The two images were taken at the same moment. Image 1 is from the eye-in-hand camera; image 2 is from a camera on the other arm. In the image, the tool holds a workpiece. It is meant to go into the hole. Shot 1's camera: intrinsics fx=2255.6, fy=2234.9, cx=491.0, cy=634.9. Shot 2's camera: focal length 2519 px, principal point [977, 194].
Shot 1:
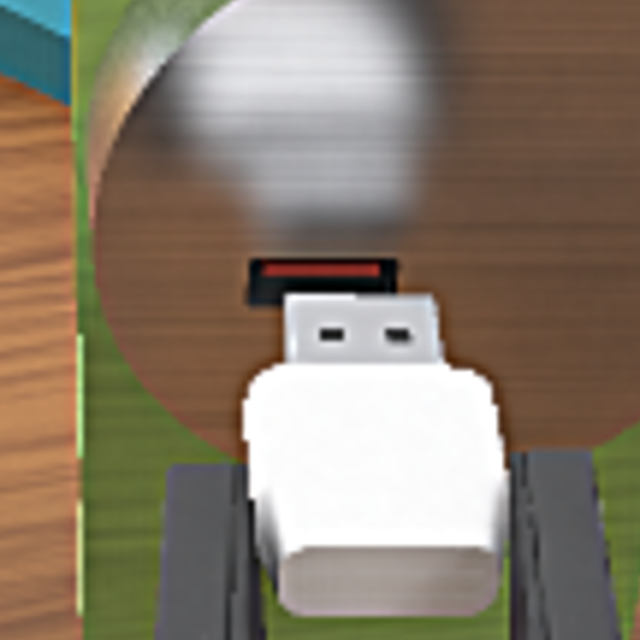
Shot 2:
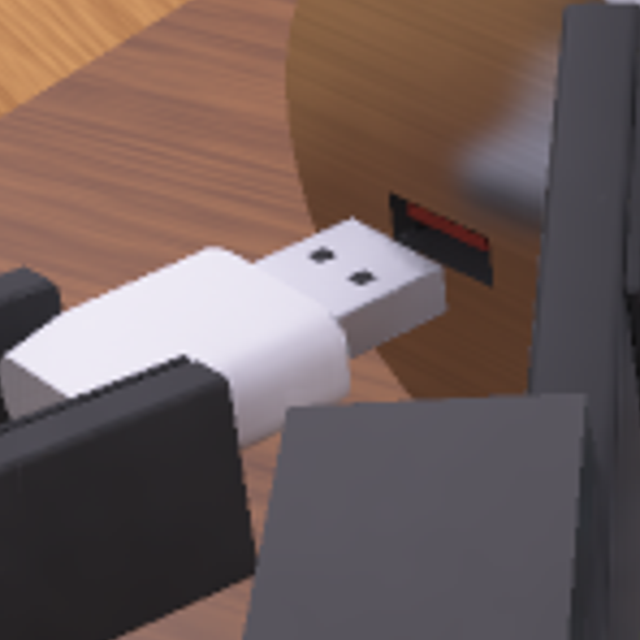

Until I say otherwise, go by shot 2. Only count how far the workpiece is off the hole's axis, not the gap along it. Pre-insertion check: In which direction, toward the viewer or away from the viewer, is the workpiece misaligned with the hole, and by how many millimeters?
Toward the viewer, 3 mm
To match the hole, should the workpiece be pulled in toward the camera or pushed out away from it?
Pushed out
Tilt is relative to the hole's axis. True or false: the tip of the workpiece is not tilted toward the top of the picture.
True
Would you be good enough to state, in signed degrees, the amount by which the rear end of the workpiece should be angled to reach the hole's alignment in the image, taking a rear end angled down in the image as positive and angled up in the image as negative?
+2.7°
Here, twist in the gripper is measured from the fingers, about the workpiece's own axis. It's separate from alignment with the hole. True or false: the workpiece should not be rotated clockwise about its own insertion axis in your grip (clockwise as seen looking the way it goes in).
True
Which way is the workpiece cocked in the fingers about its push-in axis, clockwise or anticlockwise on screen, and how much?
clockwise, 6.4°
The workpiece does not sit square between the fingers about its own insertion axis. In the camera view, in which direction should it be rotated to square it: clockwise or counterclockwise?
Counterclockwise
